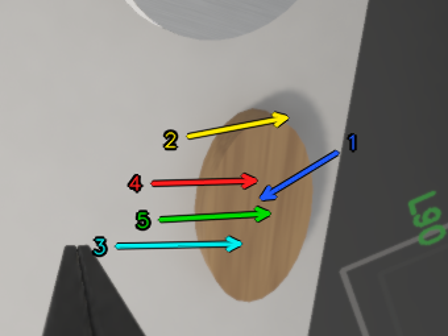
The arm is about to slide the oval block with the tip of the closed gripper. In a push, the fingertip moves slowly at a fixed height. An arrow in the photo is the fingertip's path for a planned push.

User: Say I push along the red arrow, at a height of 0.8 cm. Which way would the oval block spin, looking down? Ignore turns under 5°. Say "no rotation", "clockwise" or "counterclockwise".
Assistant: clockwise
